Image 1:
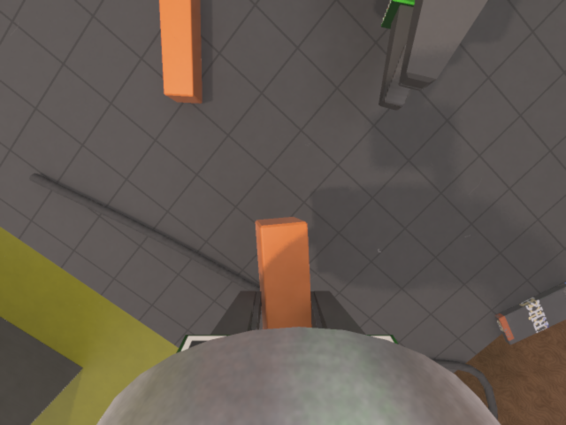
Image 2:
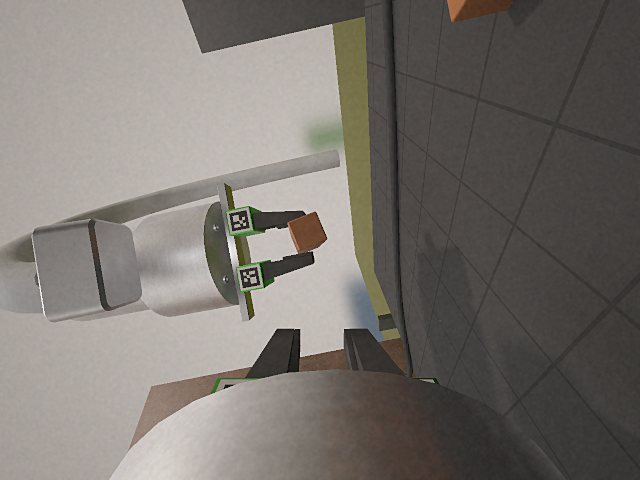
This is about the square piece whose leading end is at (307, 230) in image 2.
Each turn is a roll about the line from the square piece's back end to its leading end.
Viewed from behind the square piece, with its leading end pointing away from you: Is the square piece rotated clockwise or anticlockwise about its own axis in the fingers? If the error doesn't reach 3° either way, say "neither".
Clockwise
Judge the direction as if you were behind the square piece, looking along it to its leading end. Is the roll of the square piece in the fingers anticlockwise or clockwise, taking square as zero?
Clockwise
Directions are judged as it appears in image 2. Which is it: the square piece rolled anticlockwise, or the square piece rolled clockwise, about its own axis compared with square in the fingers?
Anticlockwise
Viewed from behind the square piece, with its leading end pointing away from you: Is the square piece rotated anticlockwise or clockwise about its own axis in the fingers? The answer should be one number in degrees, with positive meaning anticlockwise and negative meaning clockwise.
-12
